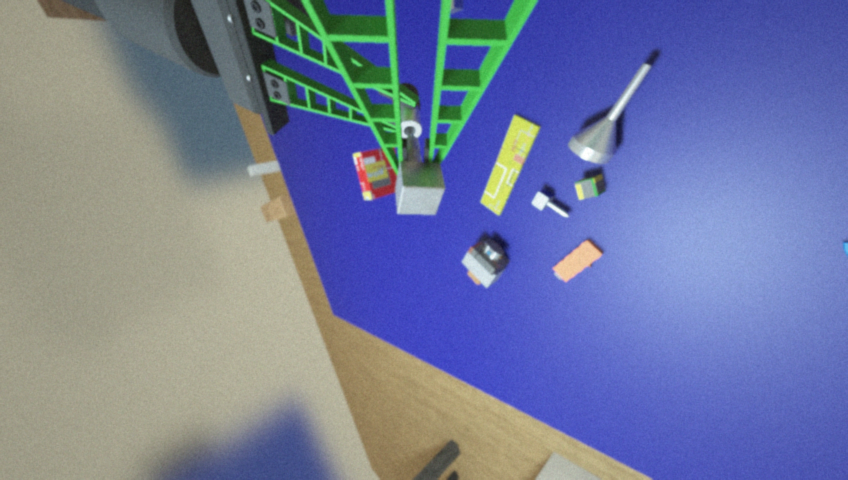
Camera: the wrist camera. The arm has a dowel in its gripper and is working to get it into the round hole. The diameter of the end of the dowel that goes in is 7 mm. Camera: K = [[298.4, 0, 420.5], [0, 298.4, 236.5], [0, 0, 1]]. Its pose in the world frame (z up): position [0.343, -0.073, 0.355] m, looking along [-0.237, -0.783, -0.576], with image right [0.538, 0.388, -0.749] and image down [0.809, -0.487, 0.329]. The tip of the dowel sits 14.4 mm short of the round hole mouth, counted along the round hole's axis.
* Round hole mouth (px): [409, 131]
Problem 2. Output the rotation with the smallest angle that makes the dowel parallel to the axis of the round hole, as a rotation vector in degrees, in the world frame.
[2, 1, -3]
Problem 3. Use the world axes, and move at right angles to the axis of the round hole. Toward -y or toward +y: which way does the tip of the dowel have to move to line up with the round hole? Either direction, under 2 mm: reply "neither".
-y
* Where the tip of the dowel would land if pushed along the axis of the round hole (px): [408, 117]
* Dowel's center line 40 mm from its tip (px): [419, 194]
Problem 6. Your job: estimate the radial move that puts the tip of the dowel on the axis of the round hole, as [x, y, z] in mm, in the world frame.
[1.9, -8.2, -3.5]
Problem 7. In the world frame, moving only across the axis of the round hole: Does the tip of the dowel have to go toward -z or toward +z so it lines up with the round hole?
-z
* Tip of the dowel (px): [410, 136]
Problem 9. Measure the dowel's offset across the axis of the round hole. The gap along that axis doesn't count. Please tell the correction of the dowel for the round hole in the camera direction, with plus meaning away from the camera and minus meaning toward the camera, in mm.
+9.2 mm
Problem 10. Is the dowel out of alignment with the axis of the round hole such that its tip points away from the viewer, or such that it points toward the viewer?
Away
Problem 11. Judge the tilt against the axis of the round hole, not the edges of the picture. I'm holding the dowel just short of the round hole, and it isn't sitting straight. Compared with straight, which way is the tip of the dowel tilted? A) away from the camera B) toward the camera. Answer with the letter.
A
